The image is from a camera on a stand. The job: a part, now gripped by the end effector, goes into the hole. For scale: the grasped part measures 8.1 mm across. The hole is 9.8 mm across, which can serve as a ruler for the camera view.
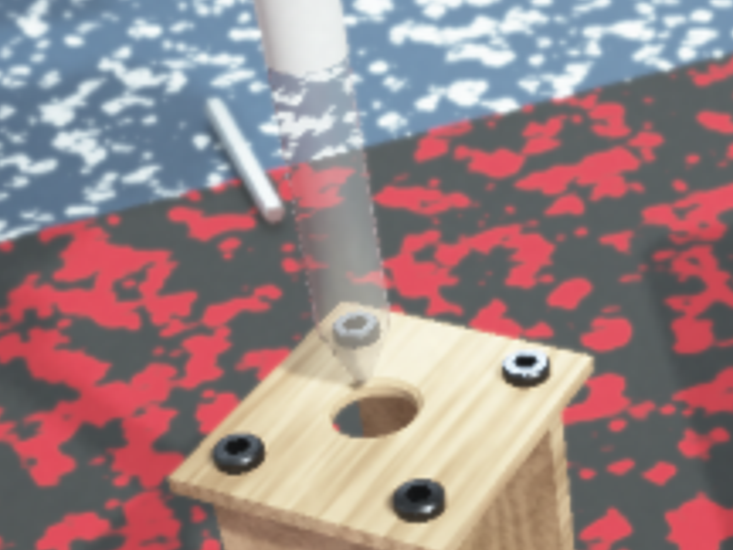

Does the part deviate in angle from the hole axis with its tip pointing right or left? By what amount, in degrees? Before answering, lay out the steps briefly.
Tip at (363, 378)
30 mm back along its center line: (321, 140)
If it were straight, that would be at (321, 140)
The difference has a component of 0.0 px left
At about 9.94 px/mm, that's 0.0 / 9.94 = 0.0 mm
Its back end leans asin(0.0 / 30) = 0° that way
So: 0 degrees
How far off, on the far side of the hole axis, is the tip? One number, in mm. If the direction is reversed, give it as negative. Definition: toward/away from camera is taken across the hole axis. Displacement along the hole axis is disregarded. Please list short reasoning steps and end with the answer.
Tip at (363, 378), hole at (373, 407)
Gap along the axis ≈ 1.1 mm
Pushed straight in, it lands at (364, 386)
Its miss has a component of 21.9 px away from the camera
Scale that way ≈ 5.27 px/mm
Offset = 21.9 / 5.27 = 4.2 mm
So: 4.2
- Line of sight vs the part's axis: 55 degrees
